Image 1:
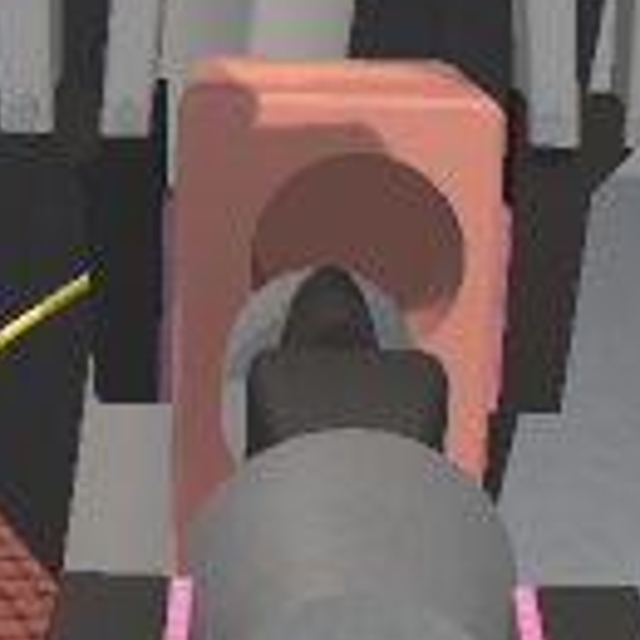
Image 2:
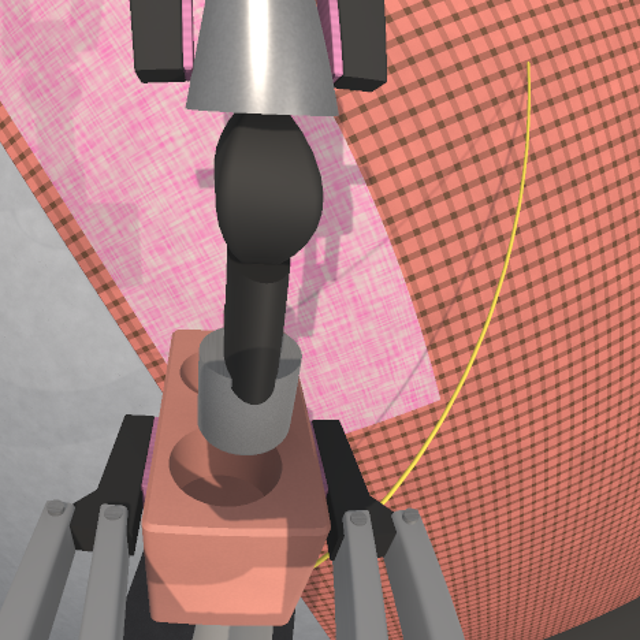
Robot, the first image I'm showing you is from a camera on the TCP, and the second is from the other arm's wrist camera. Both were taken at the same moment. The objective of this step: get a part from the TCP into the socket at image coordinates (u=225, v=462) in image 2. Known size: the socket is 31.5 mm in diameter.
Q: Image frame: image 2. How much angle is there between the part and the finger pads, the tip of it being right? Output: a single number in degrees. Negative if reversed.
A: 0
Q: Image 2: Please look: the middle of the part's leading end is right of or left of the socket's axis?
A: Right
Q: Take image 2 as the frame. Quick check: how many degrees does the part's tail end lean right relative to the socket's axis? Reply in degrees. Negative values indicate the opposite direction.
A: 0
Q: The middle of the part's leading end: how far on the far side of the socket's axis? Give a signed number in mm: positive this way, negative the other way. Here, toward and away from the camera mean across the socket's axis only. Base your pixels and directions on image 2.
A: +14.9
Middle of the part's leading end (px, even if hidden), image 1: [319, 358]
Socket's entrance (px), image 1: [358, 260]
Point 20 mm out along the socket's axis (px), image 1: [366, 291]
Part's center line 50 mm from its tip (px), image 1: [332, 468]
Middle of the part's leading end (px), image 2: [243, 423]
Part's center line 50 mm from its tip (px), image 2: [256, 266]
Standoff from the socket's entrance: 1.6 mm
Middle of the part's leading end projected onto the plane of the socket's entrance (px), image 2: [242, 427]
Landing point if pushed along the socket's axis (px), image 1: [318, 355]
